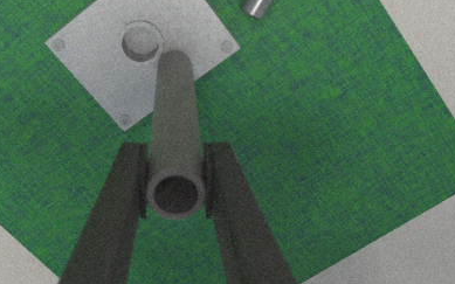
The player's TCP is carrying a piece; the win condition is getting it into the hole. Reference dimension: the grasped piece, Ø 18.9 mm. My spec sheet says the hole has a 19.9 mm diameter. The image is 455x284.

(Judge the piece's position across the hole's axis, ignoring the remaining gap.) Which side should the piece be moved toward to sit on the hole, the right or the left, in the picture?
left
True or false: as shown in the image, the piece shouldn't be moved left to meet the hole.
False
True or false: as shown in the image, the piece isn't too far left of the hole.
True
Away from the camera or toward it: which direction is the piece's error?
Away from the camera.
